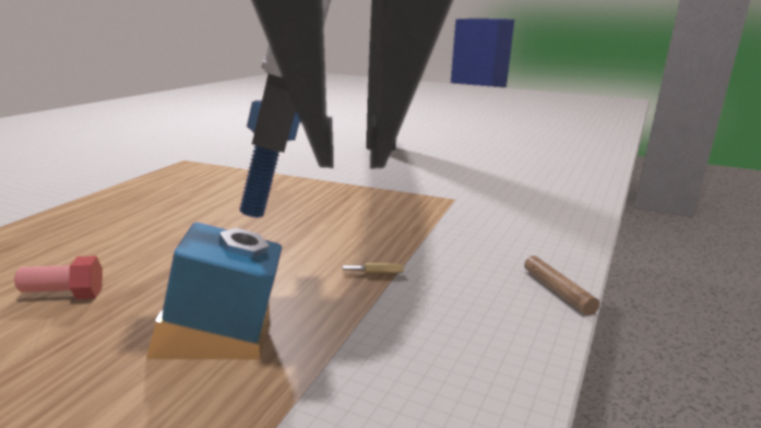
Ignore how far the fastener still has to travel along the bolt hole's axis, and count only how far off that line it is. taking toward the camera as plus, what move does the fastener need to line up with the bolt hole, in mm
+2.6 mm
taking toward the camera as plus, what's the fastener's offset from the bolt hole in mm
-2.6 mm
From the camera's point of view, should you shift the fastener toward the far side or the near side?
The near side
